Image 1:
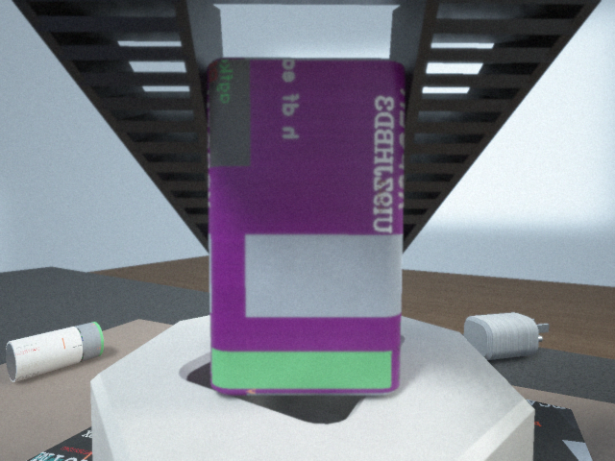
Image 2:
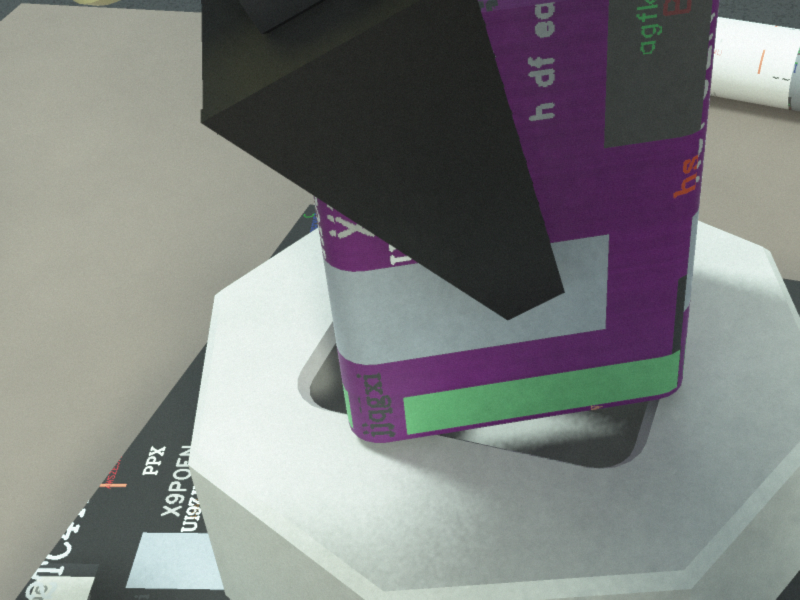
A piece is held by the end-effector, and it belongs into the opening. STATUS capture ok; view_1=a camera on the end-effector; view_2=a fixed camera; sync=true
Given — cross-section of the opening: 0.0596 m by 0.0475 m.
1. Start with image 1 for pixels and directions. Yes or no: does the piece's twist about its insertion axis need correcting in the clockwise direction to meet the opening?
Yes
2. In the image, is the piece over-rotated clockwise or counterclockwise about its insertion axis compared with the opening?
counterclockwise
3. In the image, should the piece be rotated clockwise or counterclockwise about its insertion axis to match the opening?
clockwise
